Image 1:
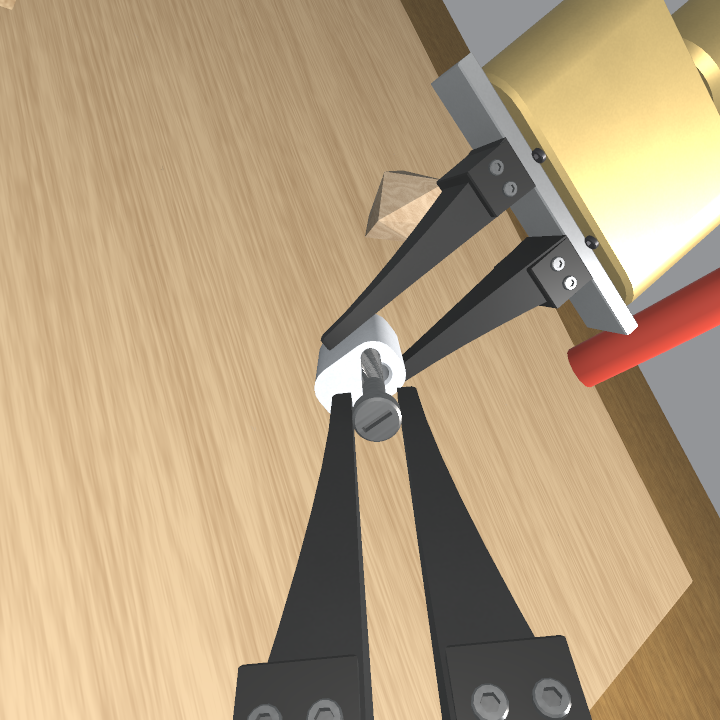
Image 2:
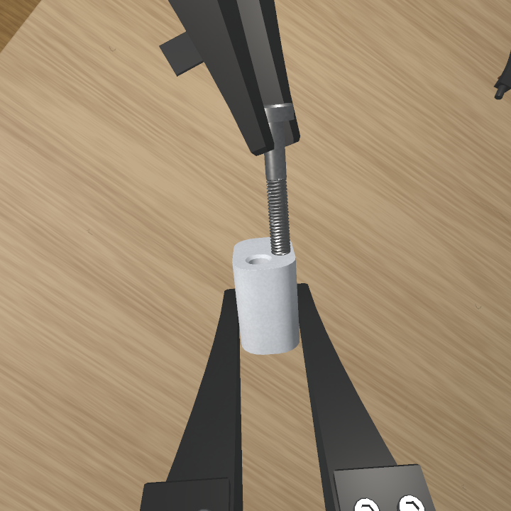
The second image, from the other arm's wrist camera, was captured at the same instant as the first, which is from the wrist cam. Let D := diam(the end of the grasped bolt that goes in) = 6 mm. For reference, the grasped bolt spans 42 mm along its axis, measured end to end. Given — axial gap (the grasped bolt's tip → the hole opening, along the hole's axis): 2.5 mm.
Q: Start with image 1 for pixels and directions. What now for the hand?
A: Move the grasped bolt 2 mm to the right and 7 mm away from the viewer. Then push it straight in.
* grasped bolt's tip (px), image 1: (370, 357)
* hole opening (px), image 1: (378, 374)
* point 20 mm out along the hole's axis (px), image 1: (382, 402)
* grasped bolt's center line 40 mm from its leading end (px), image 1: (376, 418)
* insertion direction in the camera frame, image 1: [-0.02, -0.36, 0.93]
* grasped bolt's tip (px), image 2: (281, 252)
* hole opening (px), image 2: (258, 259)
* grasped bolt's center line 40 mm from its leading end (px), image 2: (272, 111)
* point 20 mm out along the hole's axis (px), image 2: (253, 195)
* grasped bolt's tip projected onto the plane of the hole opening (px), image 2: (281, 259)
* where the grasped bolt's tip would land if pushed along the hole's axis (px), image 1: (370, 354)
